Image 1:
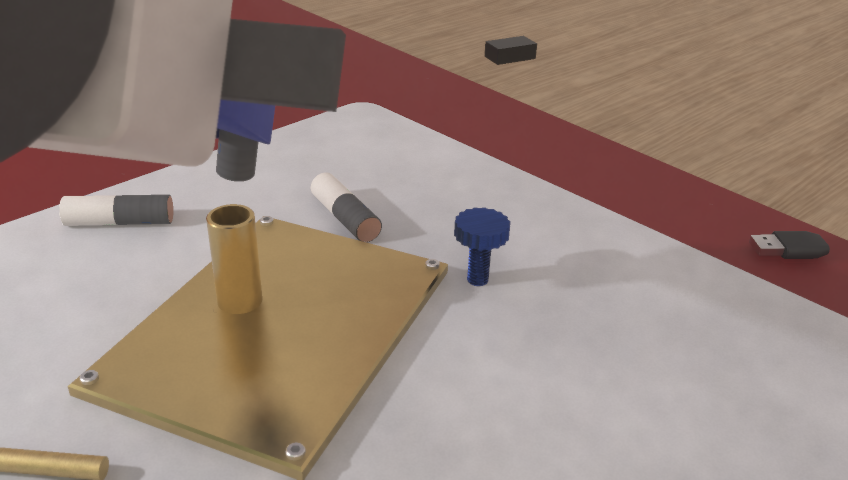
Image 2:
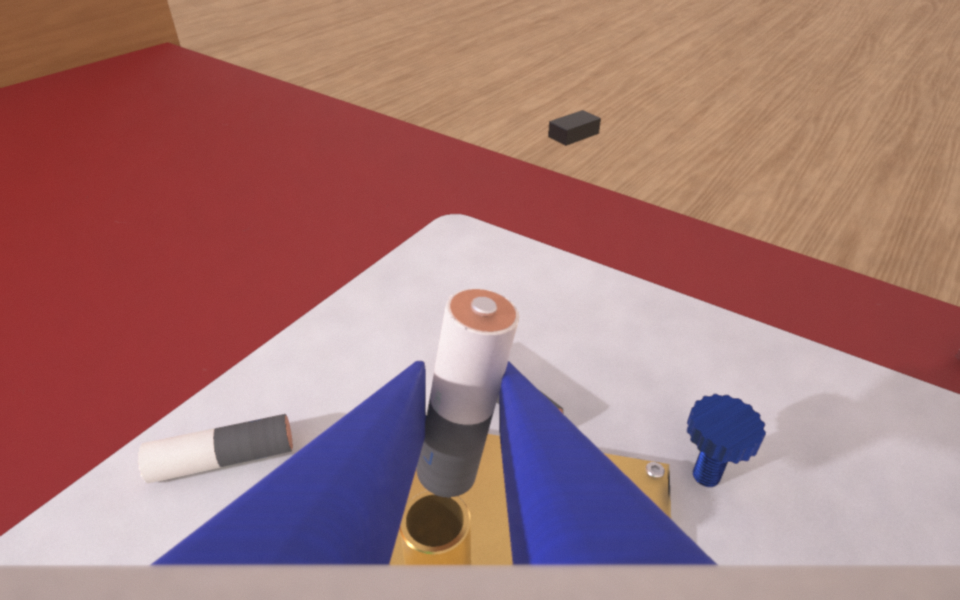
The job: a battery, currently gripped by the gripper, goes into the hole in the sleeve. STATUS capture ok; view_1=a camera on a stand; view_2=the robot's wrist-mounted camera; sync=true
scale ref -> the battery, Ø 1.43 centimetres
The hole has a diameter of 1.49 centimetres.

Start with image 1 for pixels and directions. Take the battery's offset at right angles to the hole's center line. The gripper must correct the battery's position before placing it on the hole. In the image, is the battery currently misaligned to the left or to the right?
To the right
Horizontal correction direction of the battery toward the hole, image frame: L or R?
L
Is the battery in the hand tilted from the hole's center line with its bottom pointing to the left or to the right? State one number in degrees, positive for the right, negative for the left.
-10
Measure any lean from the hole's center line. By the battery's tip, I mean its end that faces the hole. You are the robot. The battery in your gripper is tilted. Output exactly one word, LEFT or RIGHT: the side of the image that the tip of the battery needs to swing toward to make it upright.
RIGHT
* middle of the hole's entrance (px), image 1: [230, 215]
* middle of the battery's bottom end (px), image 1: [235, 172]
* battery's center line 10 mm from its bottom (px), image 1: [237, 149]
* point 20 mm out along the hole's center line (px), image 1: [225, 169]
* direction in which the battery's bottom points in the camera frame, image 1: [-0.21, 0.83, 0.52]
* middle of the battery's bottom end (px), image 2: [446, 472]
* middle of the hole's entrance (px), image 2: [434, 519]
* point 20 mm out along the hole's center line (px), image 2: [431, 473]
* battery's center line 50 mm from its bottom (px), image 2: [483, 309]
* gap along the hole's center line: 18.8 mm
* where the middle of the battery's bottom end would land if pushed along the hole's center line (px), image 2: [448, 516]
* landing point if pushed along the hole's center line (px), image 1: [239, 215]
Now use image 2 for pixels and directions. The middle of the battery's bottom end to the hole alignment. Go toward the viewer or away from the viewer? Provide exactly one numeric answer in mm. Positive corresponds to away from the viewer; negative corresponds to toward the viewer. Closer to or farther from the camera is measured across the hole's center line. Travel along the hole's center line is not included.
-0.6
